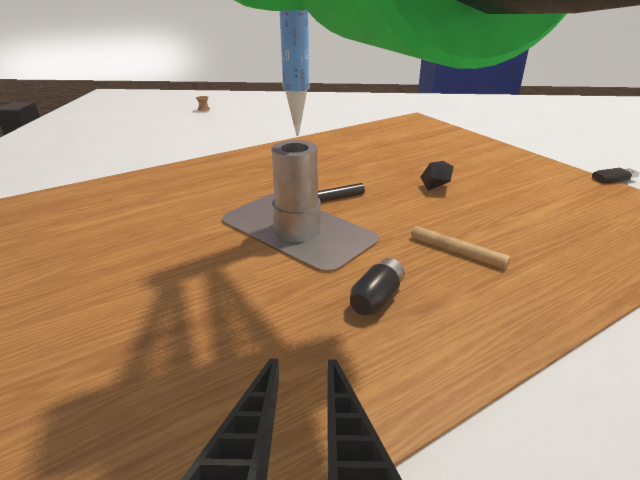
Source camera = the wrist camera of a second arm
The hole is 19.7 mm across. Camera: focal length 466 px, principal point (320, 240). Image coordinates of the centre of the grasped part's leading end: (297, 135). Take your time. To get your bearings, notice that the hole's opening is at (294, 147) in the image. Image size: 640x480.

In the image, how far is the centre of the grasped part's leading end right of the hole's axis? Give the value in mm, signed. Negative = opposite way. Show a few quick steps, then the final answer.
Bottom at (297, 135), hole at (294, 147)
Gap along the axis ≈ 8.3 mm
Pushed straight in, it lands at (297, 147)
Its miss has a component of 3.3 px right
Scale that way ≈ 1.43 px/mm
Offset = 3.3 / 1.43 = 2.3 mm
Answer: +2.3
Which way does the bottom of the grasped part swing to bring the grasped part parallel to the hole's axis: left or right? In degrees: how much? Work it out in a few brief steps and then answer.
Bottom at (297, 135)
50 mm back along its center line: (295, 59)
If it were straight, that would be at (295, 59)
The difference has a component of 0.0 px right
At about 1.57 px/mm, that's 0.0 / 1.57 = 0.0 mm
Its back end leans asin(0.0 / 50) = 0° that way
Answer: 0°
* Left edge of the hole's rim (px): (280, 148)
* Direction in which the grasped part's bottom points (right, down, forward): [0.00, 0.86, 0.52]
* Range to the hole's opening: 33.3 cm
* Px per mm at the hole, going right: 1.4
